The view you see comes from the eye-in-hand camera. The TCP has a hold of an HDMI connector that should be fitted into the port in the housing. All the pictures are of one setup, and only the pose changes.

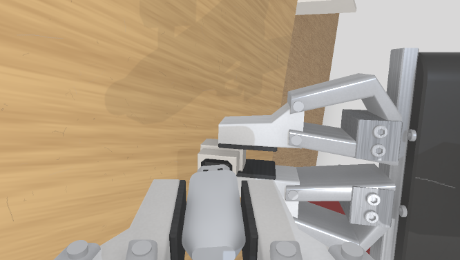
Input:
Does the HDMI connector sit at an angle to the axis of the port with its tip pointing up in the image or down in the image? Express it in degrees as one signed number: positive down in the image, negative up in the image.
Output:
-9
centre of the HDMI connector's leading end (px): (213, 169)
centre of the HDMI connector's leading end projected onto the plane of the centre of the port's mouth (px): (216, 164)

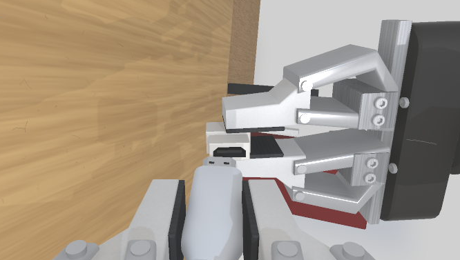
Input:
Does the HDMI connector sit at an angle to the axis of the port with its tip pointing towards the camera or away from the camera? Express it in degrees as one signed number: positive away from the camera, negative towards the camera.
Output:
-10
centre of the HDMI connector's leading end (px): (219, 160)
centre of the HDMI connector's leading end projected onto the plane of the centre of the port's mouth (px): (219, 154)

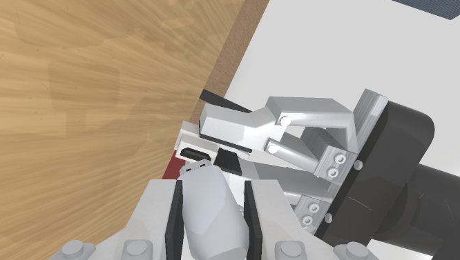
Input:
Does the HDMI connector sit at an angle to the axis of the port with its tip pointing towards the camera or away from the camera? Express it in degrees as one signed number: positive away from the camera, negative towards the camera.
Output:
-4
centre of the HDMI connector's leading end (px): (195, 166)
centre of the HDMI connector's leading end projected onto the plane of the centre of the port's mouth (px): (196, 155)

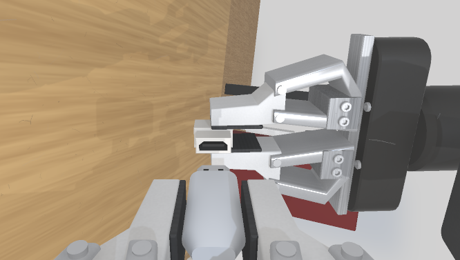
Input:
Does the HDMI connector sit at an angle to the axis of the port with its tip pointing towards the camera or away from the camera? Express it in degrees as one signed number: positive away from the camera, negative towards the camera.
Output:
0
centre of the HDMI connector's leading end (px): (213, 169)
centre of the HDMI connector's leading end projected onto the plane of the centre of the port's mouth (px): (213, 146)

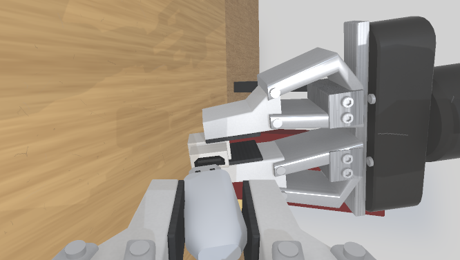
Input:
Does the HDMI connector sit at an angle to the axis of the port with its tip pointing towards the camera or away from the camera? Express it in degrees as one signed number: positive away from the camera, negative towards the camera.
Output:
1
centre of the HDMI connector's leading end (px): (204, 170)
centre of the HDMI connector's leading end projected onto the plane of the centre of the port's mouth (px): (205, 157)

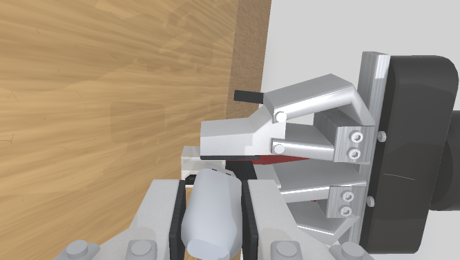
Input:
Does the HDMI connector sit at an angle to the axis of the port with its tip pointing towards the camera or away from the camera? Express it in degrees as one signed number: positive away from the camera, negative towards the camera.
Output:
2
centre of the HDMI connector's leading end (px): (220, 172)
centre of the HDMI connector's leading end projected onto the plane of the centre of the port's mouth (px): (220, 171)

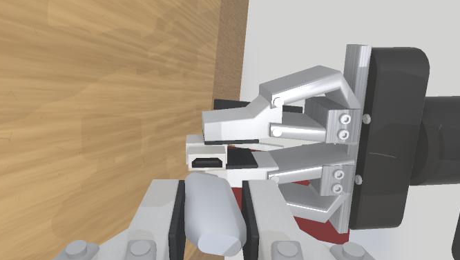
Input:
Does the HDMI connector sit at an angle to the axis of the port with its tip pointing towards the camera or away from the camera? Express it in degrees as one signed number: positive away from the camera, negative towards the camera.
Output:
5
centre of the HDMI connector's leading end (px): (204, 177)
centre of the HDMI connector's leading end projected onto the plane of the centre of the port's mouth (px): (204, 165)
